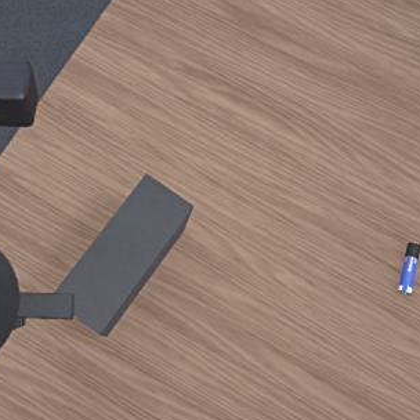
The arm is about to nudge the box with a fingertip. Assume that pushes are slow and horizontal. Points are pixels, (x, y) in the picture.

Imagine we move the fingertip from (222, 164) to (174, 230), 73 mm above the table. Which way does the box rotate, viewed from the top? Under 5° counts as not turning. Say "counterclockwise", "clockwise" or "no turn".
clockwise
